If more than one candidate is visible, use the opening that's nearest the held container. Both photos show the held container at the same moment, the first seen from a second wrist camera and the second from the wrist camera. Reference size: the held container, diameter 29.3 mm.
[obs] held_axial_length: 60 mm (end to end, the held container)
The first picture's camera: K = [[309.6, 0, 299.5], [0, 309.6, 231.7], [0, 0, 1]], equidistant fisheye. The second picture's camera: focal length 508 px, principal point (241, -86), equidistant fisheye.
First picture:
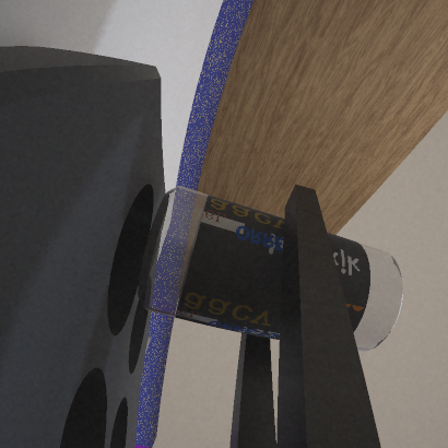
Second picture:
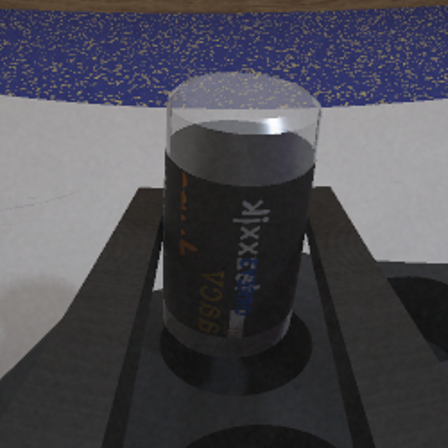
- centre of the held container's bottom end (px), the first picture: (153, 244)
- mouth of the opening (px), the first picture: (132, 259)
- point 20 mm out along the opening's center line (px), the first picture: (215, 280)
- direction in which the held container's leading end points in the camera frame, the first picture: [-0.90, -0.28, -0.33]
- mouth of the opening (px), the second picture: (236, 341)
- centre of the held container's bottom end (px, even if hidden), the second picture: (226, 319)
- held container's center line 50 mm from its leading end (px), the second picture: (241, 141)
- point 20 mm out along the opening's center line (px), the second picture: (238, 282)
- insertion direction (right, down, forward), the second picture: [-0.03, 1.00, -0.01]
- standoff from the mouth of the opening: 4.0 mm
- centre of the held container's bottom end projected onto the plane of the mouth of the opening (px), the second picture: (225, 329)
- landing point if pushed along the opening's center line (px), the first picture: (137, 240)
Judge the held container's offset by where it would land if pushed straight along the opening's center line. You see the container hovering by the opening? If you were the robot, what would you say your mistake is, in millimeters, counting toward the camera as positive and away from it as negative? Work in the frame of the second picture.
-3.9 mm
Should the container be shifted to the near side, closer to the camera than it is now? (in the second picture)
Yes
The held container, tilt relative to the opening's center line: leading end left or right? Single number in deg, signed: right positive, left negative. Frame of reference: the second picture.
-3
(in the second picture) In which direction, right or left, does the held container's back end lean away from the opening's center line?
right
